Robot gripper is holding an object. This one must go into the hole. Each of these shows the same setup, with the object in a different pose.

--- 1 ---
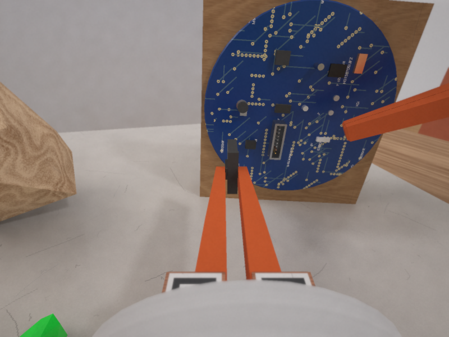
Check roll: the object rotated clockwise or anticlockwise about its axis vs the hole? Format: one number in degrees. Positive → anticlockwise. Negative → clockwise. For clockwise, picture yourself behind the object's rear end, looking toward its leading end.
3

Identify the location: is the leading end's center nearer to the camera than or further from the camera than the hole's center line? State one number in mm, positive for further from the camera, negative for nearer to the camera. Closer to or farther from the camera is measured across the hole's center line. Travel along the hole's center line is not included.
-10.8

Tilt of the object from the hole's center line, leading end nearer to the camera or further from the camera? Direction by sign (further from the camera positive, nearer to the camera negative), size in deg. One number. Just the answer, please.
0

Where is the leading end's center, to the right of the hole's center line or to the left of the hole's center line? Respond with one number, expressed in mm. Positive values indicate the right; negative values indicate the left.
-30.2

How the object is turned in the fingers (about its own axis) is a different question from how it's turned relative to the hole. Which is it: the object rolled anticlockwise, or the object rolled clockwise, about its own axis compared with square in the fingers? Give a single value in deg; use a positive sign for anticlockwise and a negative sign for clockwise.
0

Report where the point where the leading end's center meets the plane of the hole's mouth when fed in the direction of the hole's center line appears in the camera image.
[230, 141]

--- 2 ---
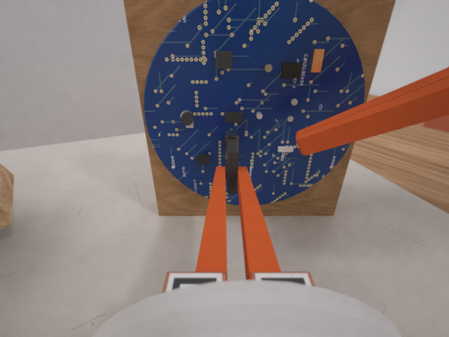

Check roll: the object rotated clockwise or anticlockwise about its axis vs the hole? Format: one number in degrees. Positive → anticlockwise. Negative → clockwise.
0

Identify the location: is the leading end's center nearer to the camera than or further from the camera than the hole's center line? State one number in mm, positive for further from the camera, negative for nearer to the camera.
0.0

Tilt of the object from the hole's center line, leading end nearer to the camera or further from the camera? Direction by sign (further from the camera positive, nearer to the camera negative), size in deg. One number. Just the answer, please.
0

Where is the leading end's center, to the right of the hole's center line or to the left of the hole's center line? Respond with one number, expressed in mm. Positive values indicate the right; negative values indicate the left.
0.0

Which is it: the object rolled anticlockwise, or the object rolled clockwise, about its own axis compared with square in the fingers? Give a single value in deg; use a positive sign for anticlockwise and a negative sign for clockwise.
0

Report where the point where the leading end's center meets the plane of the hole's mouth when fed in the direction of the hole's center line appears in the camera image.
[231, 156]

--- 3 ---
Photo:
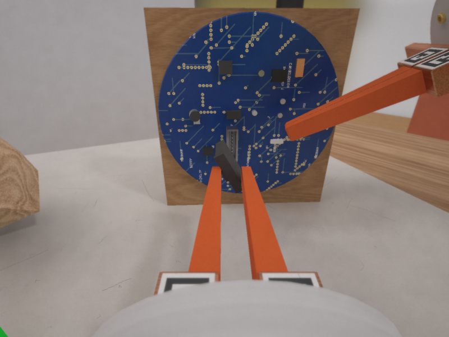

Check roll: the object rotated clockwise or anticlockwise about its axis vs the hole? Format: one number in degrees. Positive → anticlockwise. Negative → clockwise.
29

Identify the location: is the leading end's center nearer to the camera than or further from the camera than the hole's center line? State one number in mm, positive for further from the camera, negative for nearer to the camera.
-6.1

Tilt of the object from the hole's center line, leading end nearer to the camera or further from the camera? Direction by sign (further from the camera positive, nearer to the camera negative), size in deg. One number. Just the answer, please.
-3

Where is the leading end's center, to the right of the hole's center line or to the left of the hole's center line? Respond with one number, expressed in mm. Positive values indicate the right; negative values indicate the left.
-3.0

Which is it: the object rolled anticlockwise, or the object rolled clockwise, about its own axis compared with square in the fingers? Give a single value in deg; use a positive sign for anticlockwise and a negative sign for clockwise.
29

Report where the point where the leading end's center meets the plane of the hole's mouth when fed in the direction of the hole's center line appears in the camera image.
[226, 140]

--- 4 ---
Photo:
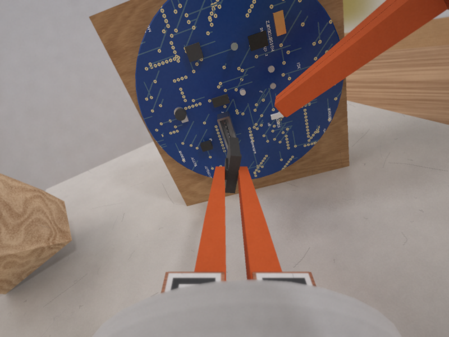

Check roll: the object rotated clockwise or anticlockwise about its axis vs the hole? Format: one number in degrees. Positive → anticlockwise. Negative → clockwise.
-23

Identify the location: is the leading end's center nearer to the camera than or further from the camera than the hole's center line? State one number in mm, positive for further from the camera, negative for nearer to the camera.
2.9

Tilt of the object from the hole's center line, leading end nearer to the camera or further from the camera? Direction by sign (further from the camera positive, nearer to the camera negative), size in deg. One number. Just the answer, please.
-4

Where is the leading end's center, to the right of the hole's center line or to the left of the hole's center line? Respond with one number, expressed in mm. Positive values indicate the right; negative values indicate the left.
0.6

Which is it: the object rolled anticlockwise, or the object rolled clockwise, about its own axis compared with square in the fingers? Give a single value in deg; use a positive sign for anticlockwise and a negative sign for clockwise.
-6

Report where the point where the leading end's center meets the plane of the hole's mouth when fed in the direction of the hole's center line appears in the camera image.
[230, 140]

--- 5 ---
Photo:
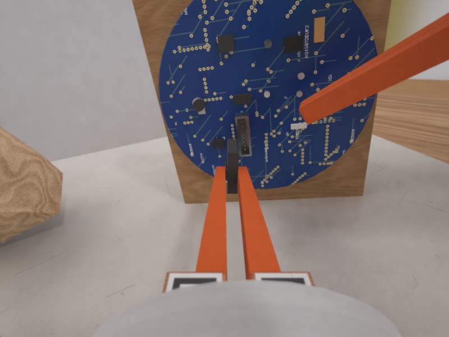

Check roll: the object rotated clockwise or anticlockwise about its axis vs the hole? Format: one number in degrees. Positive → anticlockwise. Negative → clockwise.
-8

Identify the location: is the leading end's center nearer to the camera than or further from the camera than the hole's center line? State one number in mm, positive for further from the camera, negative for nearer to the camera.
9.0

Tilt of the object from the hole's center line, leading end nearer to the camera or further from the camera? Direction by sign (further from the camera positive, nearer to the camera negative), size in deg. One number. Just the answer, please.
0

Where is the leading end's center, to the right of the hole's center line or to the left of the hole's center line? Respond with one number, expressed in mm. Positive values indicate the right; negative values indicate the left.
-5.1

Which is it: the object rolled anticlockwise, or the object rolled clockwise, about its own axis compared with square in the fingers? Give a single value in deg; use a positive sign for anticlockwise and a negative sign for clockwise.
0

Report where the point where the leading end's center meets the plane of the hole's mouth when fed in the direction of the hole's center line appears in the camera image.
[233, 149]

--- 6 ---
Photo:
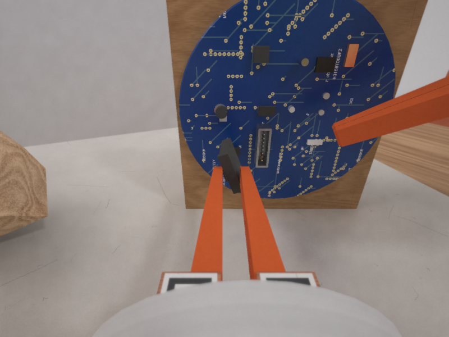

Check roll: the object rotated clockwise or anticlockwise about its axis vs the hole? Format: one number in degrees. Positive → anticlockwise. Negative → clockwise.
20

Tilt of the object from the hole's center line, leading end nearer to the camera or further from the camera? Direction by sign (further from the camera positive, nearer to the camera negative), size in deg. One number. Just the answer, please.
-2

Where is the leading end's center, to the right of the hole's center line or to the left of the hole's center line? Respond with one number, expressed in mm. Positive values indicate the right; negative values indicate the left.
-18.4

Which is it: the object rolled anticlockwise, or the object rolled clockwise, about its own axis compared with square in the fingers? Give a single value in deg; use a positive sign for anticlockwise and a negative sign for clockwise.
21

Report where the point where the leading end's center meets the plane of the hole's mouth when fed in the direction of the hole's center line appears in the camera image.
[232, 150]

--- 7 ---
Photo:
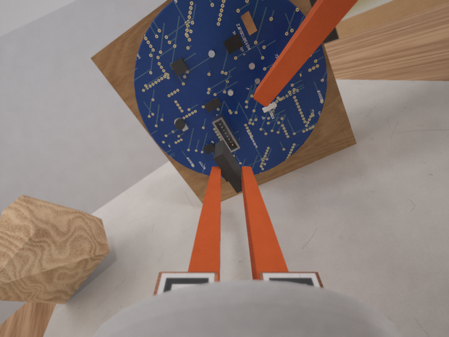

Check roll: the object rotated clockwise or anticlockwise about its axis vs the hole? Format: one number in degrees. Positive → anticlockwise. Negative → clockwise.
1

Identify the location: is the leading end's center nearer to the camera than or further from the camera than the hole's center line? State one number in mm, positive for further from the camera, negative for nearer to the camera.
1.1

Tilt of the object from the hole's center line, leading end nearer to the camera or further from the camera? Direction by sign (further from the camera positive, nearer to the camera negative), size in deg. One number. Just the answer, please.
1

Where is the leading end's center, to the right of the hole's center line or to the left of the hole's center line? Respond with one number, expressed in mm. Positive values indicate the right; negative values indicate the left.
2.4

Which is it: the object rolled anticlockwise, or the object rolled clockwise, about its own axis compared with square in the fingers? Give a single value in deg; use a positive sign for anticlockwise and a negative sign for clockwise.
30

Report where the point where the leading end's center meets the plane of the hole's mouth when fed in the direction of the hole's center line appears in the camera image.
[229, 137]

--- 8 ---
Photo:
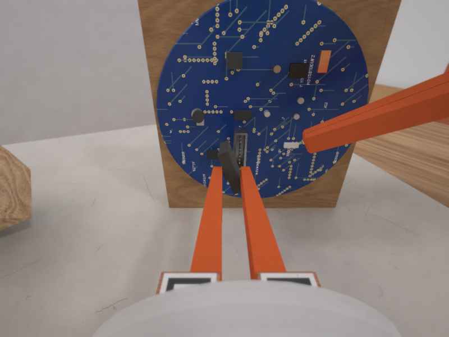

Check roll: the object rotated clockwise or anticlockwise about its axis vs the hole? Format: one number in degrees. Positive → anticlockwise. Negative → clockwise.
21

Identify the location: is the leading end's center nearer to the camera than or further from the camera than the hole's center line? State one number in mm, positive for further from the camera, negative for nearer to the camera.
-1.1

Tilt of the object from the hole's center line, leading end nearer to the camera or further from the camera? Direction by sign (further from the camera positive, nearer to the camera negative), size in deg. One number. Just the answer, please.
7

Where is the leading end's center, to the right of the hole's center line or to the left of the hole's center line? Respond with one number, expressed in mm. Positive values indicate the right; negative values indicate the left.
-5.7

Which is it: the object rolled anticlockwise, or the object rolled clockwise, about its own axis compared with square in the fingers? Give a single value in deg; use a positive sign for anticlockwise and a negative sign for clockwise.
21

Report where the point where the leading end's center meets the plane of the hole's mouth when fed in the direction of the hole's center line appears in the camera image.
[230, 151]
